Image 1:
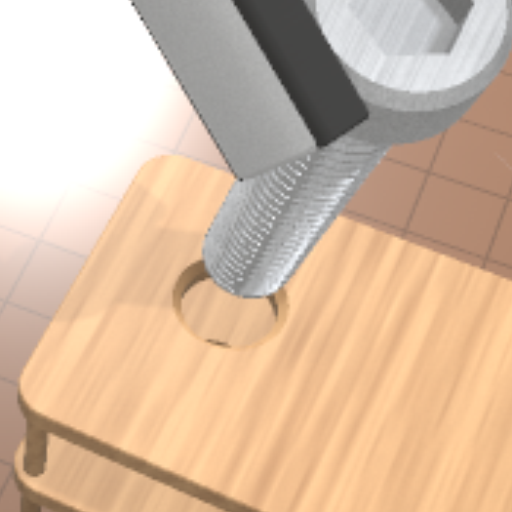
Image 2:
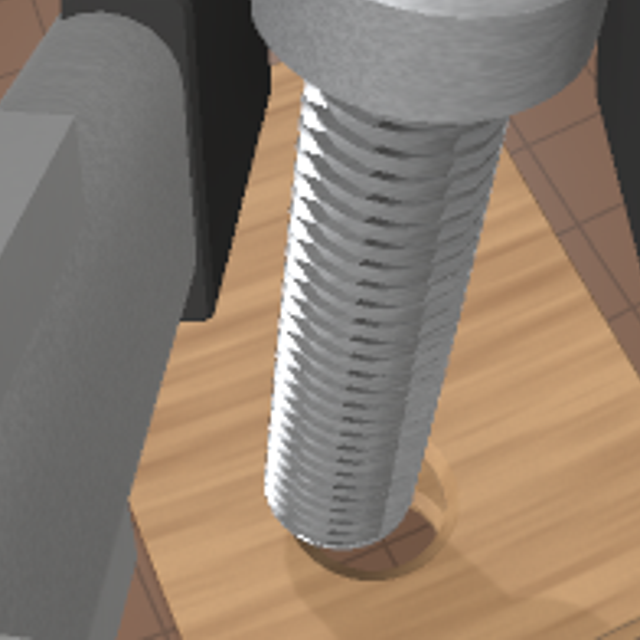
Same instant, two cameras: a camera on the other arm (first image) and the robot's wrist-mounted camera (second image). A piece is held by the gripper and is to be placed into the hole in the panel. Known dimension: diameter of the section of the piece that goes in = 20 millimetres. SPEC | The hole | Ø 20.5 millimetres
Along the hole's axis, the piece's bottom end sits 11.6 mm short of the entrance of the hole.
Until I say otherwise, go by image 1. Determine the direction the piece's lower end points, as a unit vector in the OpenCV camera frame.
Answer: [0.00, 0.26, 0.97]
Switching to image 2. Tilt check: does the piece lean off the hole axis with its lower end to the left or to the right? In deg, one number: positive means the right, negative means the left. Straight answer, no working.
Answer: -7.4
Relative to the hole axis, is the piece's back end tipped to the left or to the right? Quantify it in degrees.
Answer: 7.4° right
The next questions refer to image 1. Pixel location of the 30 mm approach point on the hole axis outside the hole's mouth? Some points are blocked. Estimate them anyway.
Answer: [253, 215]
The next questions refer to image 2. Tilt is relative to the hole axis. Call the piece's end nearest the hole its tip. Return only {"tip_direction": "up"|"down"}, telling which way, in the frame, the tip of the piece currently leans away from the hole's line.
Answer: {"tip_direction": "down"}
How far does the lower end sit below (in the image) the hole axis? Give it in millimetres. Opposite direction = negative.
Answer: 1.6
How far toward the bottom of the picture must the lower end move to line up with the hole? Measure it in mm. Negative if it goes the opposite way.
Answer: -1.6
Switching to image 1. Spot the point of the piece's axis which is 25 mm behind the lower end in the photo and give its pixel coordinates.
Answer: [277, 210]
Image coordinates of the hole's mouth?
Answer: [230, 301]
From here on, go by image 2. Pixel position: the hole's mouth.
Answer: [371, 500]
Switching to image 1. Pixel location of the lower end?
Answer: [248, 255]
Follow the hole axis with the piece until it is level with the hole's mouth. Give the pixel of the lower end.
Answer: [239, 287]
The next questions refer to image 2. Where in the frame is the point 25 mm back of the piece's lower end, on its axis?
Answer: [354, 393]
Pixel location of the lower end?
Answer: [337, 489]
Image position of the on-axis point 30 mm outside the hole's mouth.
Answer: [362, 441]
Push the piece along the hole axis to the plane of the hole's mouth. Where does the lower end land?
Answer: [342, 509]
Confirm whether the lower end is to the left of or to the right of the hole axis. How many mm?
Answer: 4.0 mm left
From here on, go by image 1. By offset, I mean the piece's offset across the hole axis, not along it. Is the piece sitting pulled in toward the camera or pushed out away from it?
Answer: Pushed out away from the camera, 4.2 mm.
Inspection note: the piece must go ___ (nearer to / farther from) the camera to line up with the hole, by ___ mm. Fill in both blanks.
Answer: Nearer to, 4.2 mm
